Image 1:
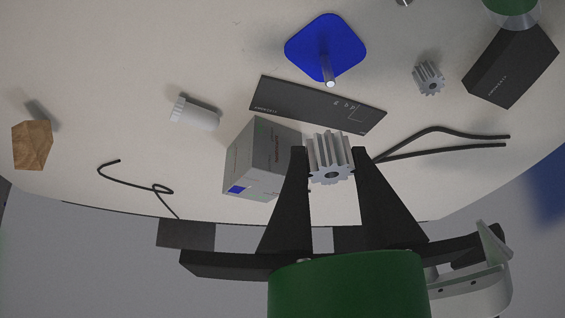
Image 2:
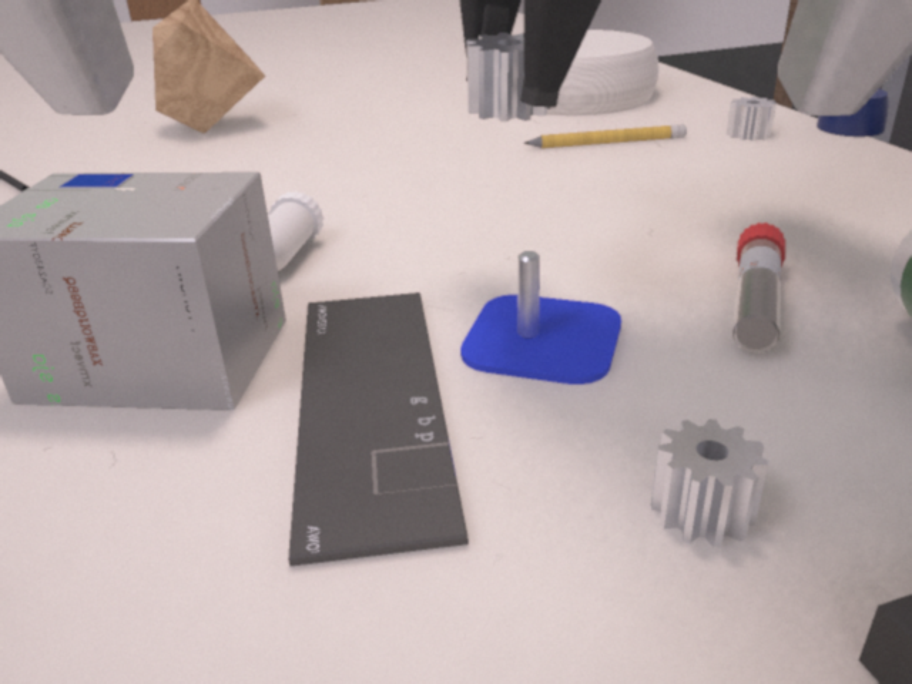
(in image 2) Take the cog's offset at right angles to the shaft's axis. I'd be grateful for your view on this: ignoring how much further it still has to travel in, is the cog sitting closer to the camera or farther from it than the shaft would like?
farther

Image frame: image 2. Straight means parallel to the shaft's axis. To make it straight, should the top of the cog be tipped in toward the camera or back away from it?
It should be tipped 2 degrees back away from the camera.

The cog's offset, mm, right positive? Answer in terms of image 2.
-6.2 mm
